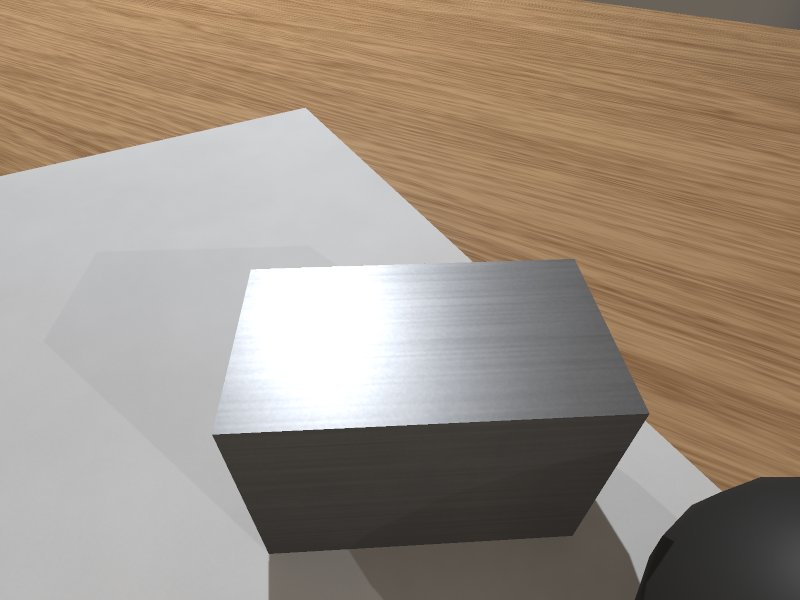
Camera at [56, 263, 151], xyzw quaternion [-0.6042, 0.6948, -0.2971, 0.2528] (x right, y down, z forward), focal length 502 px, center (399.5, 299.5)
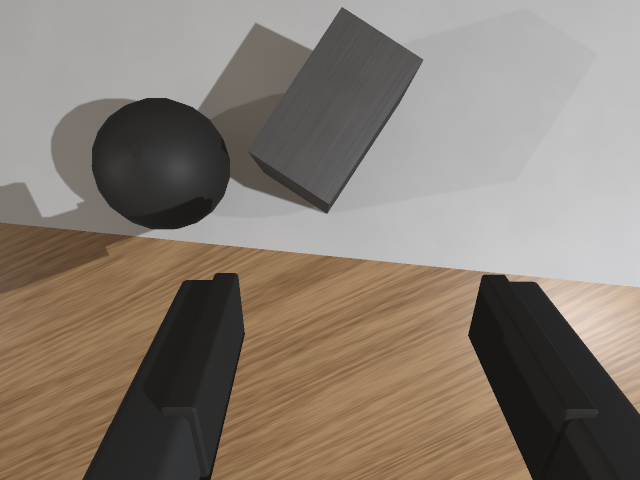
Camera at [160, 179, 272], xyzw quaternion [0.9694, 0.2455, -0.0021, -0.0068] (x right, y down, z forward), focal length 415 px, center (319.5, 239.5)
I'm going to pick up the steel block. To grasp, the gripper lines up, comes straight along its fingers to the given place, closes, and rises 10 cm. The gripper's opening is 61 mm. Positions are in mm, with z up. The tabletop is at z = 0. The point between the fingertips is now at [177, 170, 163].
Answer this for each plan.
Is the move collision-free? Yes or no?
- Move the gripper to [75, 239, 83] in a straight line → Yes
